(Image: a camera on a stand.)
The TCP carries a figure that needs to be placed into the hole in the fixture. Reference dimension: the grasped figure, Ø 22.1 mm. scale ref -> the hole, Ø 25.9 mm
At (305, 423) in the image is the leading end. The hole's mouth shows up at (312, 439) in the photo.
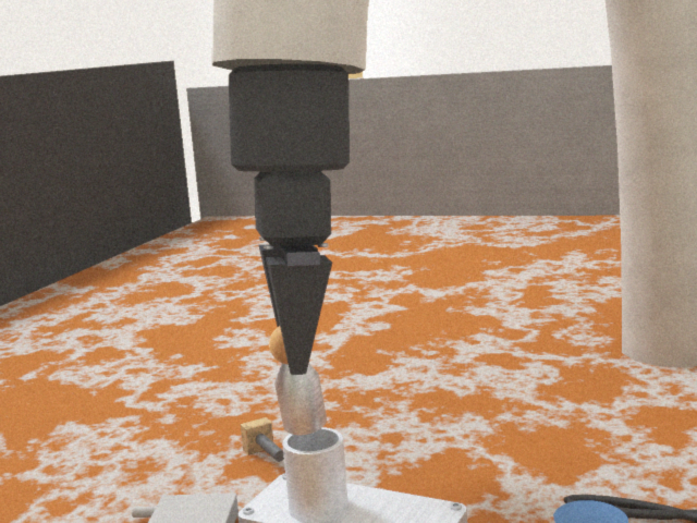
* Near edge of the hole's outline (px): (314, 451)
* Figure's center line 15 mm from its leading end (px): (300, 397)
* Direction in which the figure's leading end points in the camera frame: [0.15, 0.91, 0.38]
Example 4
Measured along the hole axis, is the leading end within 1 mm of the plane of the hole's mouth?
No
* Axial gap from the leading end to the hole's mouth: 8.3 mm
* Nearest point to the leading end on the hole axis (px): (311, 424)
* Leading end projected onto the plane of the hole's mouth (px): (306, 438)
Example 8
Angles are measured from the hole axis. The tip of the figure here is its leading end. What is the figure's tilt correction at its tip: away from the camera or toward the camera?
The tip needs 8.3° toward the camera.
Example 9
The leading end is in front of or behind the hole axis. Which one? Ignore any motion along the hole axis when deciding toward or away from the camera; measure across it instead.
Behind
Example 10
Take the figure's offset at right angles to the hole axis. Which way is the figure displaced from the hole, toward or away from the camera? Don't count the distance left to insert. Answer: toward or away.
away
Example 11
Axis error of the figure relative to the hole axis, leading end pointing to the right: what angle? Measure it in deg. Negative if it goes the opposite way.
5.3
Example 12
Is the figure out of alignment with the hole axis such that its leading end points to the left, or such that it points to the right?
Right
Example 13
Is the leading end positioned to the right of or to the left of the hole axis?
Left
